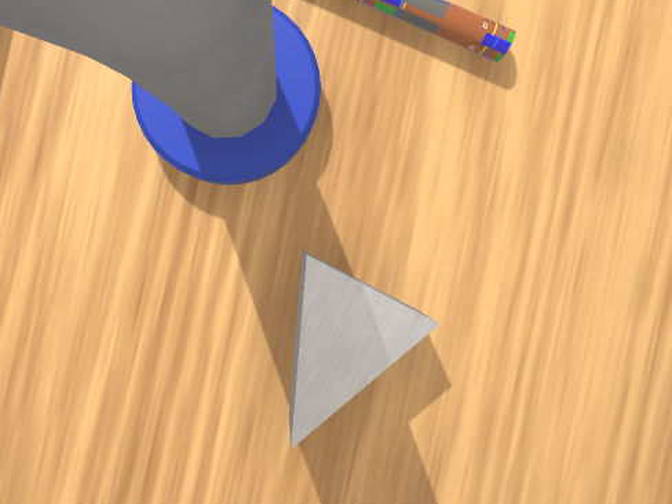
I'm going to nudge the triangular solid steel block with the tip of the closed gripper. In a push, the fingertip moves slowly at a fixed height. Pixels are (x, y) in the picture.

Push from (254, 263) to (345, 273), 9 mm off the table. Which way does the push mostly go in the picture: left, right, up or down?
right

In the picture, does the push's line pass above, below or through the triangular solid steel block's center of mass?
Above it

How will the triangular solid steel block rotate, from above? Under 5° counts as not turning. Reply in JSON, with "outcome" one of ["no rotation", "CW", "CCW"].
{"outcome": "CW"}
